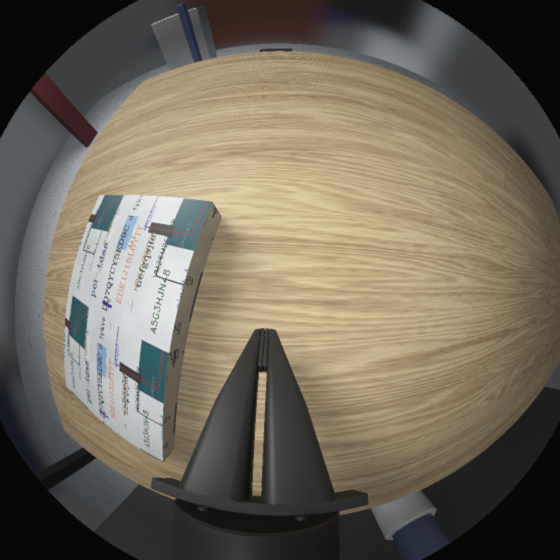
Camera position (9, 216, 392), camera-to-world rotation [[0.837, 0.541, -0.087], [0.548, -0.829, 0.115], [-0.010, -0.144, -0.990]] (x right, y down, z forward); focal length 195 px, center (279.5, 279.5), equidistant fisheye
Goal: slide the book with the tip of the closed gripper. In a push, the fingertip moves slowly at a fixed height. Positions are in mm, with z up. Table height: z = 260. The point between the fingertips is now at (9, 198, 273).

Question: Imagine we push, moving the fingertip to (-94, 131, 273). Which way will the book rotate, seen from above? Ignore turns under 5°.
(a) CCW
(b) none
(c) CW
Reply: b
